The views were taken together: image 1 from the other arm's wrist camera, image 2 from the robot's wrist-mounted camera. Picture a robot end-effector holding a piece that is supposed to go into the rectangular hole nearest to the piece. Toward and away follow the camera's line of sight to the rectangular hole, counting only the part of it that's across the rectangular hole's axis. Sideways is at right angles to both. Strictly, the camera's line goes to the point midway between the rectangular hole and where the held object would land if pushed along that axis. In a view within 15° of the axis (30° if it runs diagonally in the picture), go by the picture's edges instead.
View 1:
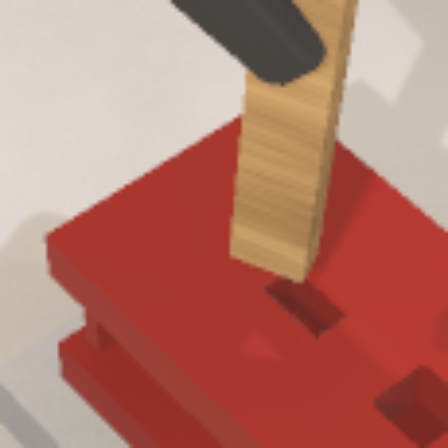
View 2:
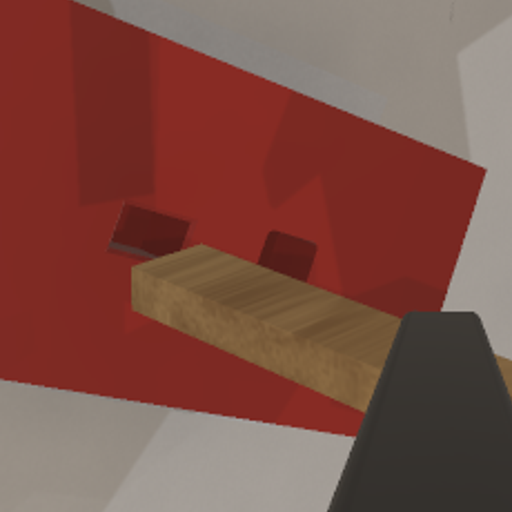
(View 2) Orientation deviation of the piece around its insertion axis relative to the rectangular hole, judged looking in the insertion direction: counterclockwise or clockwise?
counterclockwise
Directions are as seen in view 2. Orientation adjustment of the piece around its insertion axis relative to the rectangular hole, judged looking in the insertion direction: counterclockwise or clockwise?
clockwise
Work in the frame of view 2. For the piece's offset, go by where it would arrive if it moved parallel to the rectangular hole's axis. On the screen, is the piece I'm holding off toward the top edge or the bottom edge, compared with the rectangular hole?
bottom
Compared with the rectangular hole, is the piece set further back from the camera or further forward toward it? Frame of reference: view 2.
Further forward
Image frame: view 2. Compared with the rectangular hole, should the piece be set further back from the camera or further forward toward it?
Further back
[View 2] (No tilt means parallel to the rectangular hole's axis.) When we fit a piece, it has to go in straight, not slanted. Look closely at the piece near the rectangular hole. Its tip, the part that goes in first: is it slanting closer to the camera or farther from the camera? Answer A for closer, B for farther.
A
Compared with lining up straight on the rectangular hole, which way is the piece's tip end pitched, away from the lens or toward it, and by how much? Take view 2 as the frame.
Toward the lens, 4°
